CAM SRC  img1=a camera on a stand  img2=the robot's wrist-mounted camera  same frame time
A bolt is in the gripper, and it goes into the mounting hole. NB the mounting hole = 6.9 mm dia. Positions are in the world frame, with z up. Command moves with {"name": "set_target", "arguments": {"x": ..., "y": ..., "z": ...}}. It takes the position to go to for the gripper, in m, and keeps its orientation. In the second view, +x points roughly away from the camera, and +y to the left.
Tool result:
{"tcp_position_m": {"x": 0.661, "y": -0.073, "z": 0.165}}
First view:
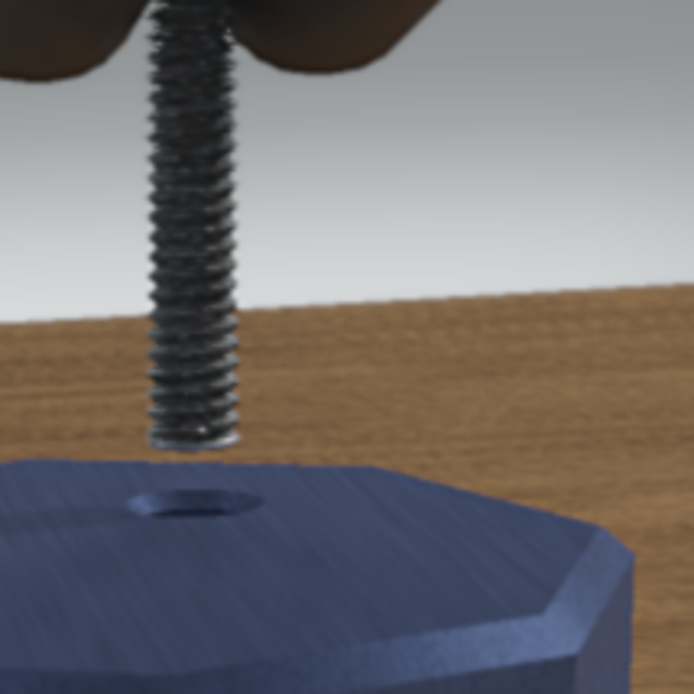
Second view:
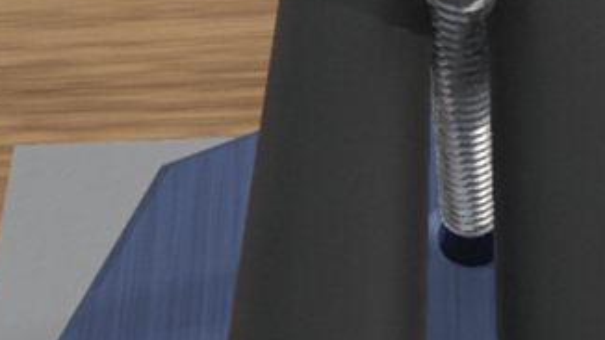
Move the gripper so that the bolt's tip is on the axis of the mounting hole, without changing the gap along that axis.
{"name": "set_target", "arguments": {"x": 0.661, "y": -0.073, "z": 0.165}}
